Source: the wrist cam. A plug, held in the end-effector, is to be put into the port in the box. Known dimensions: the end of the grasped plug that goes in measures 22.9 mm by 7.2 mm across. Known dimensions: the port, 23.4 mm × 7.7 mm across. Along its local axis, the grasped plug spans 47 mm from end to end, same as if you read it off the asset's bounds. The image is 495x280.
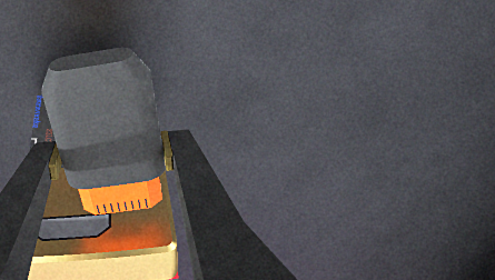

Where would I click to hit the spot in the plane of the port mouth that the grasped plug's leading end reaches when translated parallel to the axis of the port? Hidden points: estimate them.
(125, 220)

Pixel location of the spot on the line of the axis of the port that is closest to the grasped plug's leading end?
(65, 210)

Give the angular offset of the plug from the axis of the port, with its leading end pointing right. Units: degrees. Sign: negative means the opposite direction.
3

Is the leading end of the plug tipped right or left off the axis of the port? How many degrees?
right, 3°

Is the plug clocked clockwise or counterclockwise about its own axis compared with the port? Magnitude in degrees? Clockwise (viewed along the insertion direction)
clockwise, 2°

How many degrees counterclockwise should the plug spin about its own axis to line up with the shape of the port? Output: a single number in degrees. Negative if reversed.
2

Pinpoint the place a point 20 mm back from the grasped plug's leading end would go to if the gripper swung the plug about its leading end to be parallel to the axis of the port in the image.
(116, 154)

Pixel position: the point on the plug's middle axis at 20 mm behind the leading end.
(110, 149)

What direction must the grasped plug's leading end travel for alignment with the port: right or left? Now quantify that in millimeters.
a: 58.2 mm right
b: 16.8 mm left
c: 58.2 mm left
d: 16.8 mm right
b

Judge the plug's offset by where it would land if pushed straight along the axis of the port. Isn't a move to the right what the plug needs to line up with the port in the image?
No

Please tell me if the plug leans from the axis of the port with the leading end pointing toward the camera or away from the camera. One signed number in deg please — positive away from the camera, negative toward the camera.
-8

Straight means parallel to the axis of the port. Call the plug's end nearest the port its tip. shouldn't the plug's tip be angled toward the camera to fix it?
no

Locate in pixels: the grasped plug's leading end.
(123, 203)

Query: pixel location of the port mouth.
(70, 227)

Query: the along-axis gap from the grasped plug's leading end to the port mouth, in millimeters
8.0 mm
